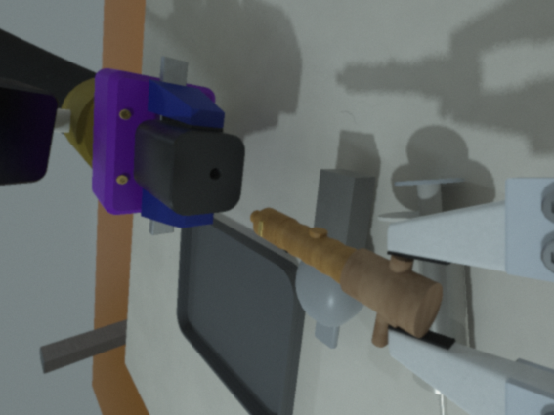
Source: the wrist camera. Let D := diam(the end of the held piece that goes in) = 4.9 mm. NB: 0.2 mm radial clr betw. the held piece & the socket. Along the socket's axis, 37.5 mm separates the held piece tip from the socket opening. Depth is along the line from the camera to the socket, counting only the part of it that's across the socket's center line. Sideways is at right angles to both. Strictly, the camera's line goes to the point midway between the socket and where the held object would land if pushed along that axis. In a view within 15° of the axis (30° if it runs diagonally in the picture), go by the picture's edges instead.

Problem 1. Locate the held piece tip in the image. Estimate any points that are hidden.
[255, 216]

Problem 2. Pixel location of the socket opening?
[215, 173]

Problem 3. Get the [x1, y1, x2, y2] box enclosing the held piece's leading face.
[249, 209, 261, 222]

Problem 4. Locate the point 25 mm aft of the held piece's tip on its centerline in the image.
[299, 239]

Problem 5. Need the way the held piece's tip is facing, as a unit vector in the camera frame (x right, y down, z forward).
[-0.72, -0.22, 0.65]

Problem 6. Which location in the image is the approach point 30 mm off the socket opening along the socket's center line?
[252, 190]

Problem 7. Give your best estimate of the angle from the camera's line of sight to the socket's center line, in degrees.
29

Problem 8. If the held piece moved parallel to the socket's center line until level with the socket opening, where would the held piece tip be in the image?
[209, 191]

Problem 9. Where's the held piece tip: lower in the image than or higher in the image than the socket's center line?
lower
